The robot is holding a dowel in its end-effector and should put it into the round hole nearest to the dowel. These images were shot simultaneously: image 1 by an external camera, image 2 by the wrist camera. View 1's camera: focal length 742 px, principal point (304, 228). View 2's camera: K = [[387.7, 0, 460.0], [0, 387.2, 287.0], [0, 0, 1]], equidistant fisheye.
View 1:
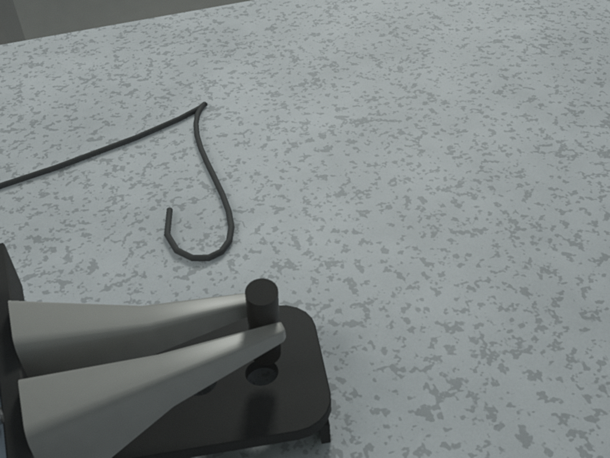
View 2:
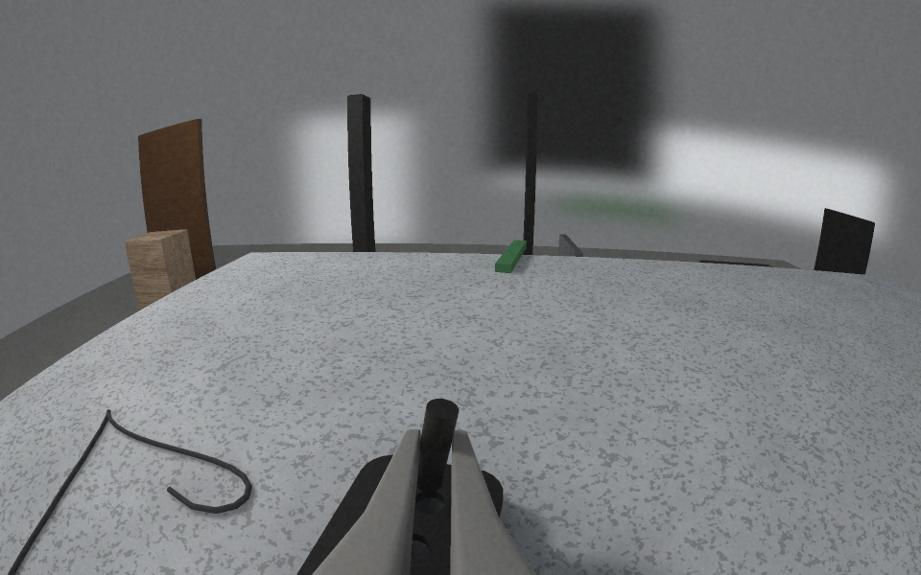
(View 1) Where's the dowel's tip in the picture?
(266, 352)
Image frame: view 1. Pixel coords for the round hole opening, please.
(261, 372)
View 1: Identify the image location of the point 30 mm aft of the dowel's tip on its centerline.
(261, 296)
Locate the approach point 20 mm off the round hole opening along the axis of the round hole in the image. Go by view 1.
(255, 329)
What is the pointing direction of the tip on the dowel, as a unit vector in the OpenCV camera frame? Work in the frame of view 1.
[0.00, 0.65, 0.76]
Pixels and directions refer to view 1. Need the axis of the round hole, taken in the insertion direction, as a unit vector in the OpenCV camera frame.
[0.06, 0.77, 0.63]
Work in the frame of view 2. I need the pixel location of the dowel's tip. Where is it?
(427, 481)
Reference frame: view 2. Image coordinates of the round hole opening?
(429, 501)
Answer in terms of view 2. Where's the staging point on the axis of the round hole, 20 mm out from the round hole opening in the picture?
(426, 462)
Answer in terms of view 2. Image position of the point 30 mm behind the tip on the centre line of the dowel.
(441, 414)
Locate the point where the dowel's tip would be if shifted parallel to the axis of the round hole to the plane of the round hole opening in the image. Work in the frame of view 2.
(429, 496)
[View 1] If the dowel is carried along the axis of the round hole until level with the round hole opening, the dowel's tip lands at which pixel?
(268, 369)
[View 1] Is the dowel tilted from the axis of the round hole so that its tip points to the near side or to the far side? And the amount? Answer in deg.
far side, 10°
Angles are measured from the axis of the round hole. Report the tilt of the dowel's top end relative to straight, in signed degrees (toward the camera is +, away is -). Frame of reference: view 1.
+10°
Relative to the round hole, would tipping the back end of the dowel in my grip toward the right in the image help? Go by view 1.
No
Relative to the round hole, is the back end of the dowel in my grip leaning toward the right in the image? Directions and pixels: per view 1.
Yes
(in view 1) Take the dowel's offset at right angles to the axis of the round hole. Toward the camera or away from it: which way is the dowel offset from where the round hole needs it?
Away
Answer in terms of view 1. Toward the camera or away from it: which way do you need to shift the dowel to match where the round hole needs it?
Toward
